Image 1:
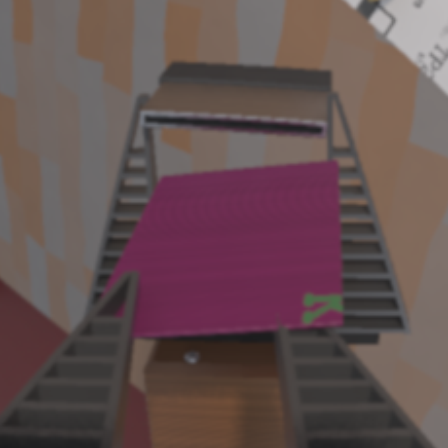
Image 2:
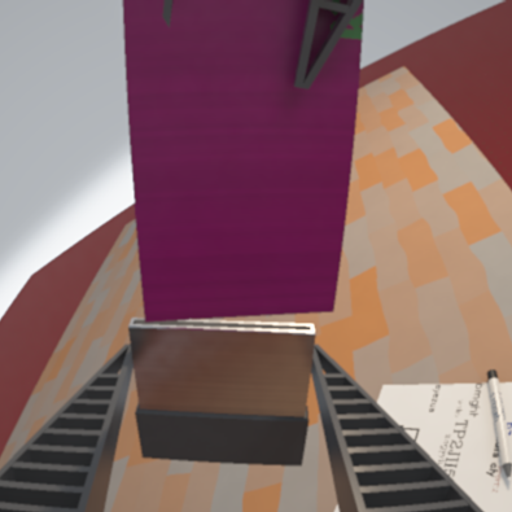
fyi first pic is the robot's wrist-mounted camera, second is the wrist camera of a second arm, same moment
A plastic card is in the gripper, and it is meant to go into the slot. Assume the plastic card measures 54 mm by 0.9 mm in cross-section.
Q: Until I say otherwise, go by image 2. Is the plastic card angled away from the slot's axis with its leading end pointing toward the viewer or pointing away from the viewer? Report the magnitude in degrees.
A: Away, 1°
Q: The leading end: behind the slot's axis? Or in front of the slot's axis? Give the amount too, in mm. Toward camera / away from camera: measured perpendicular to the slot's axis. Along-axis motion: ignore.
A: In front, 10.7 mm
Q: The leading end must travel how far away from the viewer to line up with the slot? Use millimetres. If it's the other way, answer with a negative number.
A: 10.7
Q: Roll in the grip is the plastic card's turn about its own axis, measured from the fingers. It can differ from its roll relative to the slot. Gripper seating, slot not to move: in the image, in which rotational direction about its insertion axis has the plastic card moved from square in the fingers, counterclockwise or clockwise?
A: Counterclockwise
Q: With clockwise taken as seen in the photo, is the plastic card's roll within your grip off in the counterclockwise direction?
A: Yes
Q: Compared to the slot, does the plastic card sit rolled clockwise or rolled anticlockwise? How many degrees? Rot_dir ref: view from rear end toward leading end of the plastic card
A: Anticlockwise, 10°
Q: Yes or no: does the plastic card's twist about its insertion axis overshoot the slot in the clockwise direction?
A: No
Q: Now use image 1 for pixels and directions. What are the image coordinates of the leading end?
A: (248, 168)
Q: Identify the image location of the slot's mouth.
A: (232, 124)
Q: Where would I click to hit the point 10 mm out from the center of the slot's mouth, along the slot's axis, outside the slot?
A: (228, 134)
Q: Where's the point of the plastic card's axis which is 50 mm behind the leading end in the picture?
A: (228, 247)
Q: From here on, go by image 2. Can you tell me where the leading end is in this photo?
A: (241, 316)
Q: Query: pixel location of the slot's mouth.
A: (221, 324)
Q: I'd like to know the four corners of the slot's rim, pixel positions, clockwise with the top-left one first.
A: (134, 319), (310, 325), (311, 330), (132, 324)
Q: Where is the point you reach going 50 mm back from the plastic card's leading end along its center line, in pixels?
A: (245, 139)
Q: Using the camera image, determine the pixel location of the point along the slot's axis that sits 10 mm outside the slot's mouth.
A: (221, 297)
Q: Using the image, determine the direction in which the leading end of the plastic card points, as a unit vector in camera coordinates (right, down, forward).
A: [0.00, 0.82, 0.57]
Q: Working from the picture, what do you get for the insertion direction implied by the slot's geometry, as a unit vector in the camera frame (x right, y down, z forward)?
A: [0.00, 0.83, 0.56]
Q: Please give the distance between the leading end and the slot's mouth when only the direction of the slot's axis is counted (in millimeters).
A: 10.0 mm
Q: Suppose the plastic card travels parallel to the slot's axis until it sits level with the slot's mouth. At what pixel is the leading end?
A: (240, 345)
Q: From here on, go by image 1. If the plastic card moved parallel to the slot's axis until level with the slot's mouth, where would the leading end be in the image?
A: (251, 156)
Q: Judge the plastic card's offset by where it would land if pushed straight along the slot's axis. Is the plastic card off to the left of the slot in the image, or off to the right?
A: It's off to the right.
